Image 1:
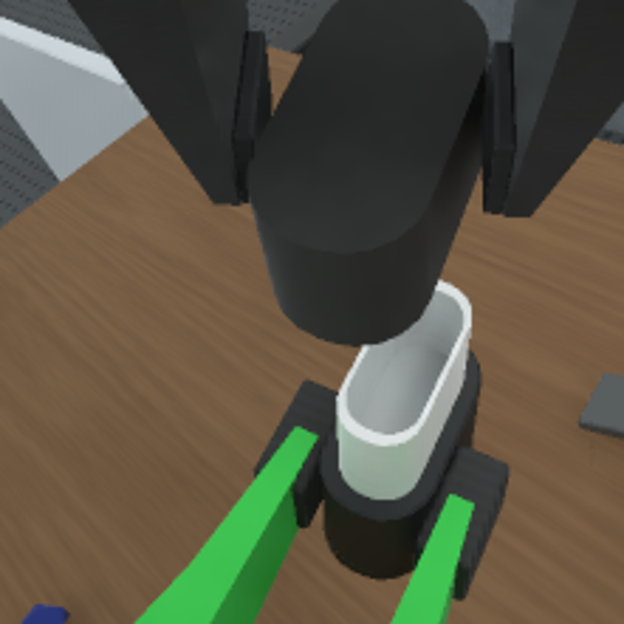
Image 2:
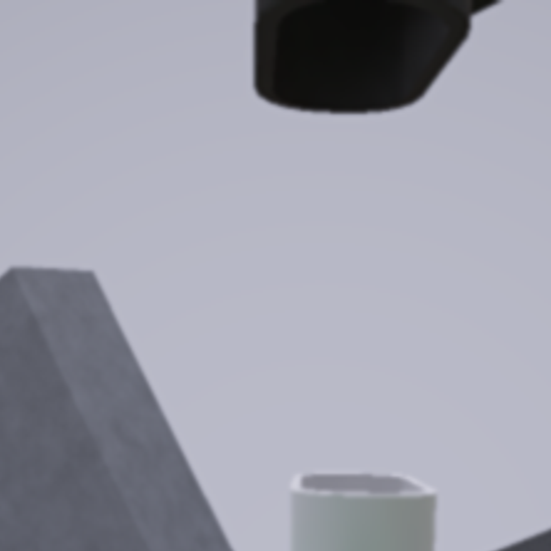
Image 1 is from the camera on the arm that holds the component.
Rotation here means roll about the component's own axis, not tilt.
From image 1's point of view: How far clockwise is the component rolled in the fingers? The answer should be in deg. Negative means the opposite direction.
18
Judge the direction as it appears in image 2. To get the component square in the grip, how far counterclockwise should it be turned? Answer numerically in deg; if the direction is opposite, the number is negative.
-18
